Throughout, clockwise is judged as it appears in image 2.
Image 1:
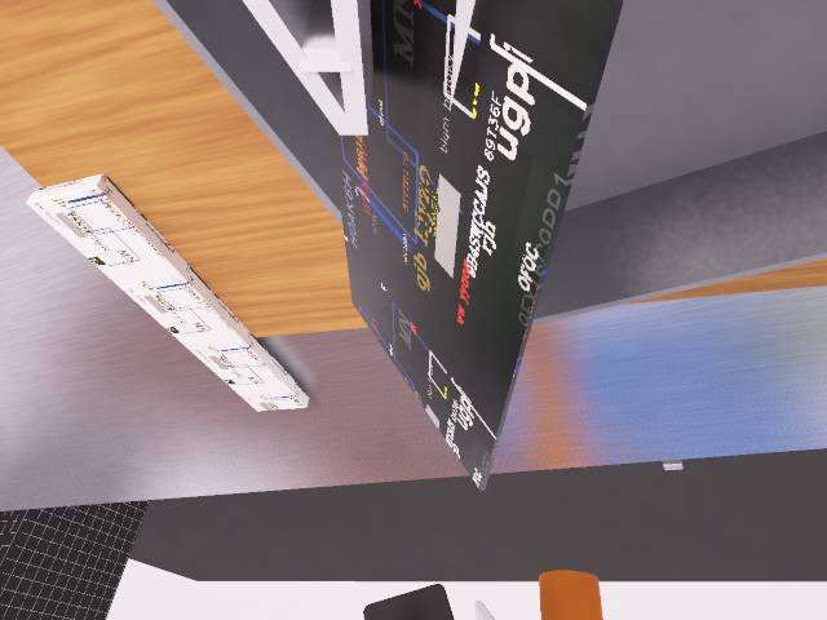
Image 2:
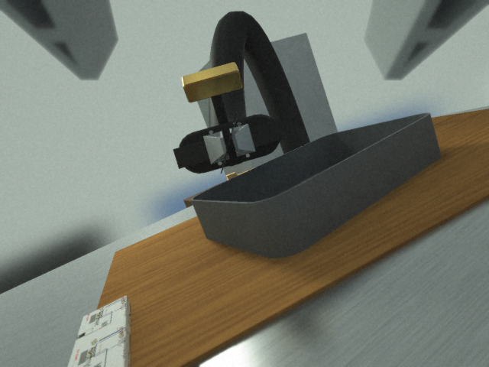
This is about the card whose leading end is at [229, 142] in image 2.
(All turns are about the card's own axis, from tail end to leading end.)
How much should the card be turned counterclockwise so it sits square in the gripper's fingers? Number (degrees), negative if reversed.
30

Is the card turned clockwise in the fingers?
yes

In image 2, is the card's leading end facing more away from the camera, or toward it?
toward
